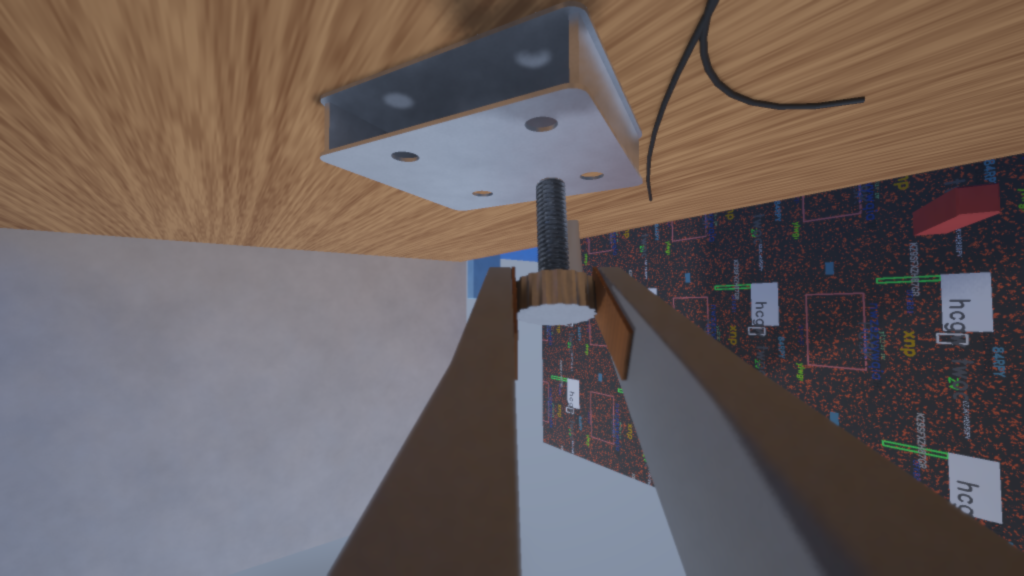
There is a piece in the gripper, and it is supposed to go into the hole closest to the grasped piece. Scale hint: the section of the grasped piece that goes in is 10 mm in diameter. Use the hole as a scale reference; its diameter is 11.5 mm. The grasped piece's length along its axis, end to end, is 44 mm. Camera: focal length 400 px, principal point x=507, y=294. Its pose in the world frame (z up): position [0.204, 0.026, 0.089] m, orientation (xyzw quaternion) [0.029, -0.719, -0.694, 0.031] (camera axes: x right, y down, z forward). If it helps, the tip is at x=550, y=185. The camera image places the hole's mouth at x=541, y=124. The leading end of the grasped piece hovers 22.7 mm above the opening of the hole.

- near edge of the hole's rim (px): x=541, y=116
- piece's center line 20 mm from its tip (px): x=552, y=240
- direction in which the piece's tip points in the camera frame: [0.00, -0.95, 0.32]
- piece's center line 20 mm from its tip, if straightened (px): x=550, y=245
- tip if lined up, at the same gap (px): x=541, y=189
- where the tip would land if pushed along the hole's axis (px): x=549, y=117
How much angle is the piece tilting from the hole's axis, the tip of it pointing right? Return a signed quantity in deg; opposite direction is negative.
-1.3
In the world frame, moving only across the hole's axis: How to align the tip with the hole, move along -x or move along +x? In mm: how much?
2.0 mm +x
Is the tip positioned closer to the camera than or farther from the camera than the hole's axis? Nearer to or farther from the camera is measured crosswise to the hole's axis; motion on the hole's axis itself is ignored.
closer
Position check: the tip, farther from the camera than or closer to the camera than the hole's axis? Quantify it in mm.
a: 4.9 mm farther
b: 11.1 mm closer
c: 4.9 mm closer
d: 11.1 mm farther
c
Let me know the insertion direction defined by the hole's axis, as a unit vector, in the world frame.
[0.00, 0.00, -1.00]
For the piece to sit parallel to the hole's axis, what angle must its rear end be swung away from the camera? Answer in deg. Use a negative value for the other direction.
16.4
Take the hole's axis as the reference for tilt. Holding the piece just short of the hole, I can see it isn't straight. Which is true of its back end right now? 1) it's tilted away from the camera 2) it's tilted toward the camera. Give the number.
2
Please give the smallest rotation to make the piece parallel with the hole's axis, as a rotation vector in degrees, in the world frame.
[-16, -2, 0]
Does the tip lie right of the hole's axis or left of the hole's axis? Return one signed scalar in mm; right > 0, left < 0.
2.9
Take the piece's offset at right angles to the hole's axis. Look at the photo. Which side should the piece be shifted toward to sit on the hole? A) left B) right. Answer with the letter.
A
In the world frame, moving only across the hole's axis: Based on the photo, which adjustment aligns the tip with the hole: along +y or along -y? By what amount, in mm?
5.4 mm +y
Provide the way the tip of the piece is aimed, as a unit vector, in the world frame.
[-0.03, 0.28, -0.96]
